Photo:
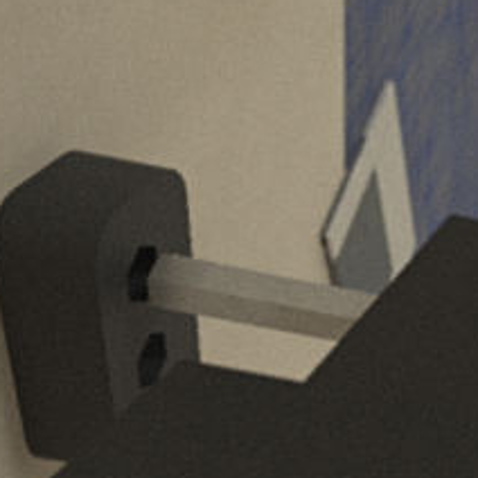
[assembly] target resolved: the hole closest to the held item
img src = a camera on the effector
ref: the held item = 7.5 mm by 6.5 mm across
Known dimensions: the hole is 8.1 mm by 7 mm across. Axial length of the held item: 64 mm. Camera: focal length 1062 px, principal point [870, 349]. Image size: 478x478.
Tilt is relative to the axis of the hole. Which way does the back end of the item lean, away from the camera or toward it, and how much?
Toward the camera, 5 degrees.
